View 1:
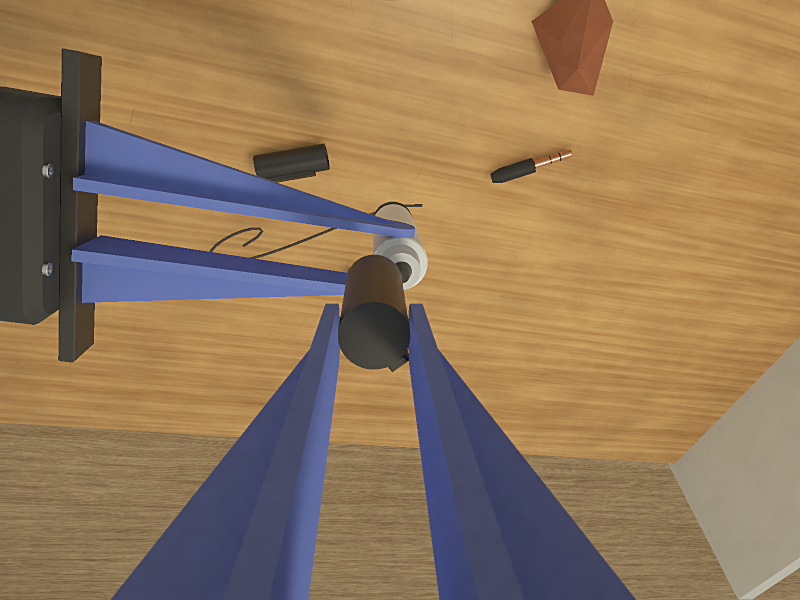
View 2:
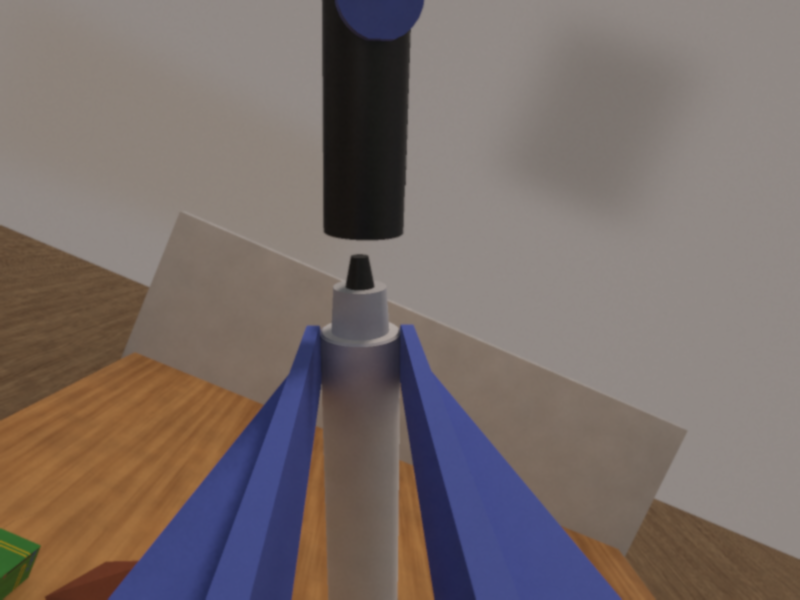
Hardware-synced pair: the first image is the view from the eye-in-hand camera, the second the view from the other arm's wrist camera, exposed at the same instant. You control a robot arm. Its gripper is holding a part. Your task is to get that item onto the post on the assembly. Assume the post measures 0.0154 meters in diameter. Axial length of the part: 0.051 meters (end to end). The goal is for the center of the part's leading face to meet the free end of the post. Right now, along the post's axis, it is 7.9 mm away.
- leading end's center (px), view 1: (374,281)
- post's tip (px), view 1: (402,277)
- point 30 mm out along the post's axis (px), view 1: (407,301)
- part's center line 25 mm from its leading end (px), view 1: (374,304)
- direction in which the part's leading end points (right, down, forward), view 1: [-0.05, -0.31, 0.95]
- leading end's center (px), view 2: (363,232)
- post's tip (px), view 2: (359,256)
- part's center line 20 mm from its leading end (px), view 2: (364,146)
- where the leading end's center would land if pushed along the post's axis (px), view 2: (363,265)
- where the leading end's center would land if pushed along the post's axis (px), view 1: (374,275)
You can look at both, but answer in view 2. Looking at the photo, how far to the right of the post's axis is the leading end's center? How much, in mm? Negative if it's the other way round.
1.0
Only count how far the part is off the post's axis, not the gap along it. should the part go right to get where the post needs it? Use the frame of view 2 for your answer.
no
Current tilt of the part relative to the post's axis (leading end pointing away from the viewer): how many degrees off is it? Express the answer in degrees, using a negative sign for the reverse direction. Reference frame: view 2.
0
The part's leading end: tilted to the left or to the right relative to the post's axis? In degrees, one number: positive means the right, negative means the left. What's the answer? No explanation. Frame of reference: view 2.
-1
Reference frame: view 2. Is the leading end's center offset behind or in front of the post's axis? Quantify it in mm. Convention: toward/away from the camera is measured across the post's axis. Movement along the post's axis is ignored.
in front, 10.0 mm
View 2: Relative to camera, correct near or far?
Far
